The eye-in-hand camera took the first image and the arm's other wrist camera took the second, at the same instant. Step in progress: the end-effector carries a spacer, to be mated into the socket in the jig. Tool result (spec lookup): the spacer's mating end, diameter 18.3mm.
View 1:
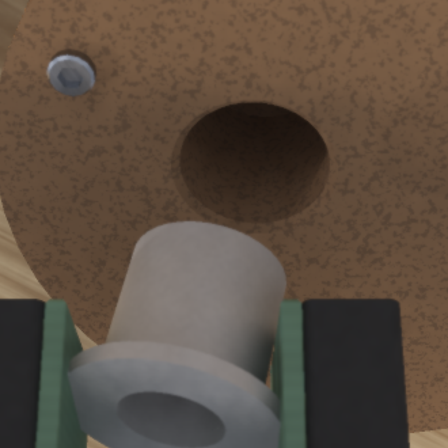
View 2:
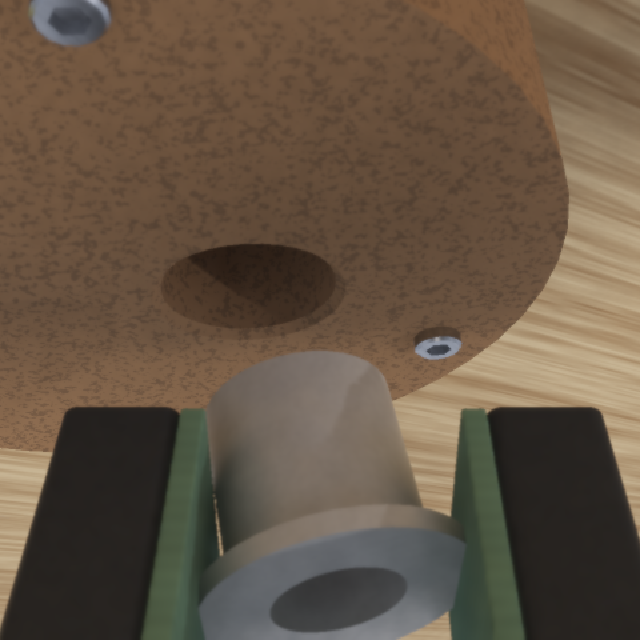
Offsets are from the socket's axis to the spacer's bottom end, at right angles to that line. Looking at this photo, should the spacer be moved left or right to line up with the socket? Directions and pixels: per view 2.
It should be moved left.
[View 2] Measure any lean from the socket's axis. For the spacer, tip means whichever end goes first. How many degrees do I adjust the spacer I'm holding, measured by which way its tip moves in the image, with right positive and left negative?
7°
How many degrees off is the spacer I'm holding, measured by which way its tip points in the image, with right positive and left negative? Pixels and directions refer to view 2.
-7°
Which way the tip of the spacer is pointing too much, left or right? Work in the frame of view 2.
It points too much to the left.
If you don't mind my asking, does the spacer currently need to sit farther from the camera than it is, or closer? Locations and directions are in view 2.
farther
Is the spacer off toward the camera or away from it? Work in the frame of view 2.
toward
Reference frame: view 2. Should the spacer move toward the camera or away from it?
away
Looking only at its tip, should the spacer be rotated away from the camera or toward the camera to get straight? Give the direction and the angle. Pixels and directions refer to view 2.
Toward the camera, 11°
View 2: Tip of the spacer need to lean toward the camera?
Yes
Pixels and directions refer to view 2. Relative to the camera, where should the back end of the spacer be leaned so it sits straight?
Away from the camera
